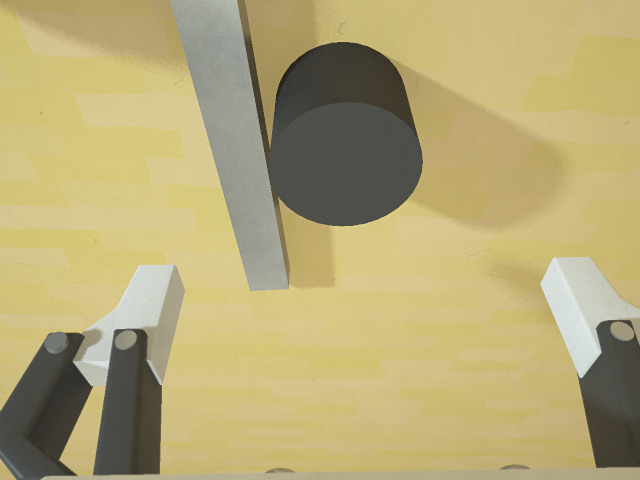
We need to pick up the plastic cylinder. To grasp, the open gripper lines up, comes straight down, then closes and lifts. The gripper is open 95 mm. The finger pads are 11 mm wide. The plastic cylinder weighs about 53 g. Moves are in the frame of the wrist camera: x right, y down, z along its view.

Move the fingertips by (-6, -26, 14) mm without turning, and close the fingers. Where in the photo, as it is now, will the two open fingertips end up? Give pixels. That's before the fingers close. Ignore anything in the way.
(173, 186) and (501, 179)

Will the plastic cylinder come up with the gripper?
No.
